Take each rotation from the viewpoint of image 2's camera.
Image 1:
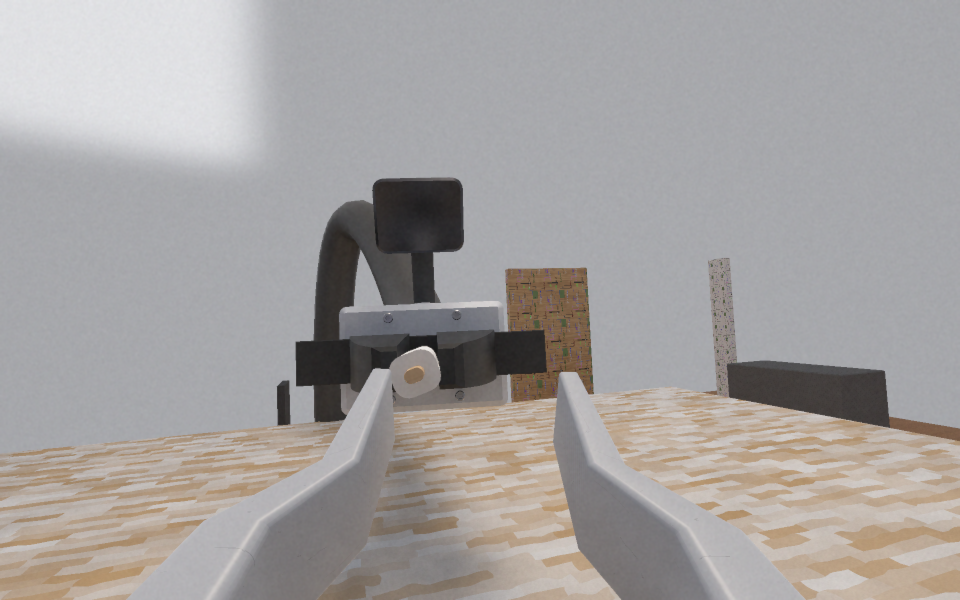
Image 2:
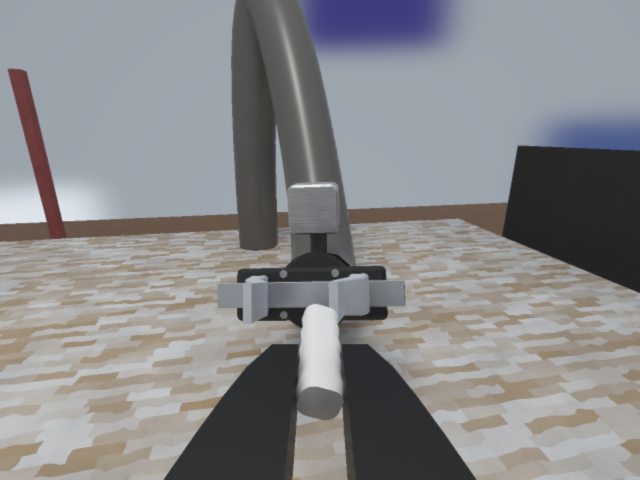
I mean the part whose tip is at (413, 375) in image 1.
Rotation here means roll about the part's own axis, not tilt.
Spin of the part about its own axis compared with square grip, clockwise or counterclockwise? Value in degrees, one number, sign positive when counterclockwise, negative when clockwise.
-19
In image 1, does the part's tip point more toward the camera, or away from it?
Toward
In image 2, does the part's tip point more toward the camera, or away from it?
Away
